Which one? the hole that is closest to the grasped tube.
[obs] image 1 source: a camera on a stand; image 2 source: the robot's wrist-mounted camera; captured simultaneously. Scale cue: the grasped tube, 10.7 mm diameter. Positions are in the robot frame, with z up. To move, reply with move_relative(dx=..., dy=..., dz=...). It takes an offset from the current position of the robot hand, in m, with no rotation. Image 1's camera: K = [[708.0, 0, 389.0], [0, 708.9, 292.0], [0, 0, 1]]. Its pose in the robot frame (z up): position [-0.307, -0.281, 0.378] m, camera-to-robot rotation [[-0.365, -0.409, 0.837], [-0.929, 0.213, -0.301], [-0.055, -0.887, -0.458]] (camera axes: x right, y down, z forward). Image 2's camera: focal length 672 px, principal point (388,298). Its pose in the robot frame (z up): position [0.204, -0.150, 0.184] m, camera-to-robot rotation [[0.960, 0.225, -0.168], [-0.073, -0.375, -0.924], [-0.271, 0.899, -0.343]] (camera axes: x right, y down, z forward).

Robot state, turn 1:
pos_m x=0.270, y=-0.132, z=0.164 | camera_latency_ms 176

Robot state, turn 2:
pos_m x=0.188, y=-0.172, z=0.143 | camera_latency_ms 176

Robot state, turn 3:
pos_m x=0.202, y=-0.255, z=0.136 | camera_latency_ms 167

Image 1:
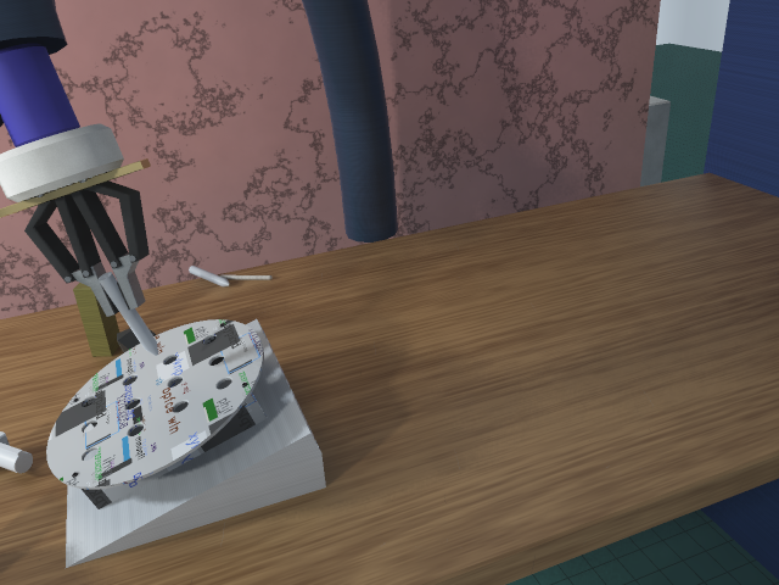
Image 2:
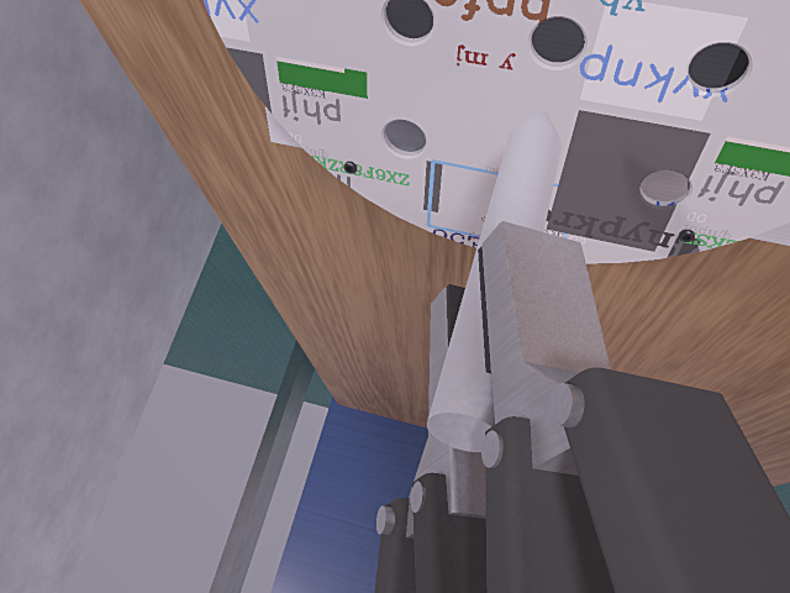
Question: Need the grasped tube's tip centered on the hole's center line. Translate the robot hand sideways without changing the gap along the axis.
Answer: move_relative(dx=0.000, dy=0.000, dz=0.000)
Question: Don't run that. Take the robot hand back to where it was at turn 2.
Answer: move_relative(dx=-0.014, dy=0.083, dz=0.007)
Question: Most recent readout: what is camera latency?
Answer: 167 ms
